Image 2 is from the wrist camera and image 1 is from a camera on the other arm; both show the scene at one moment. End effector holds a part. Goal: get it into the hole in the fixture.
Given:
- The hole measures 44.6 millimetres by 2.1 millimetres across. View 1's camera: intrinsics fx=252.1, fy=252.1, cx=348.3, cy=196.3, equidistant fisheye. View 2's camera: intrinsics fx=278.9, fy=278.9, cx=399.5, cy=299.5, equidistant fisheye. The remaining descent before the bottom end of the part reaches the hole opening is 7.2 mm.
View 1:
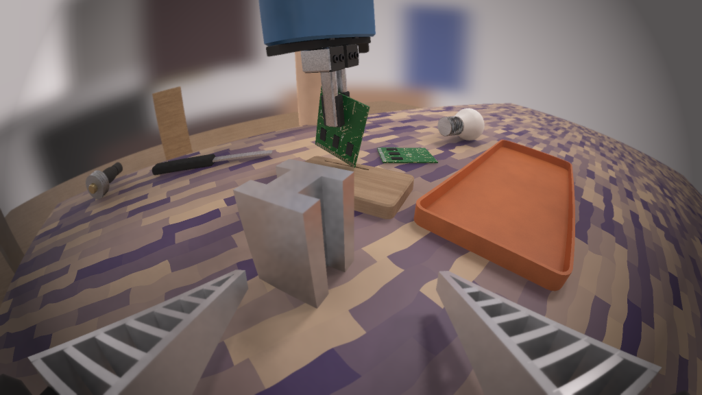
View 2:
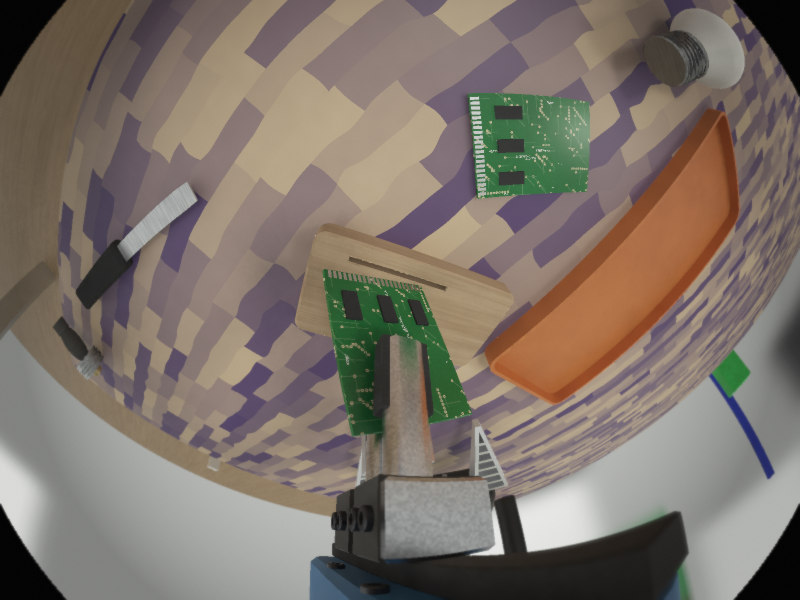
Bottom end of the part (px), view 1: (334, 155)
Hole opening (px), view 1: (345, 164)
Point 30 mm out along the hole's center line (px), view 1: (344, 131)
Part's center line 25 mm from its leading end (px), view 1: (338, 132)
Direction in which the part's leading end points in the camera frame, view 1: [-0.16, 0.66, 0.74]
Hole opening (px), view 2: (399, 274)
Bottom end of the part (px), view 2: (375, 278)
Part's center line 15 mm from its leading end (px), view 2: (385, 309)
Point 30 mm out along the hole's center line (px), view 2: (405, 320)
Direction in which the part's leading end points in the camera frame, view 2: [-0.27, -0.78, 0.57]
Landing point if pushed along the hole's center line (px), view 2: (375, 269)
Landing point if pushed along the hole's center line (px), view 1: (334, 163)
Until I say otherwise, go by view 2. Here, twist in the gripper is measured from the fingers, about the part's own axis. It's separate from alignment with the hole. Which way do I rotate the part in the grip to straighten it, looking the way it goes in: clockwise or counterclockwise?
counterclockwise
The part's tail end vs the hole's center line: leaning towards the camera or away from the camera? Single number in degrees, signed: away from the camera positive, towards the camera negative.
18
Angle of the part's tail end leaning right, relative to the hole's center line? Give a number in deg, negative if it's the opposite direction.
11
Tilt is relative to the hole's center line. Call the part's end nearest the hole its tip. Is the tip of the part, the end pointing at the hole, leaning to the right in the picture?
No
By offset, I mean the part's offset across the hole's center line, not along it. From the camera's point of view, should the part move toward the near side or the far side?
Toward the far side.
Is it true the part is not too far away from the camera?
Yes
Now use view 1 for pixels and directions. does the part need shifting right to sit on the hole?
yes
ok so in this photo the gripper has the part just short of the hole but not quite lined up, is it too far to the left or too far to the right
too far to the left
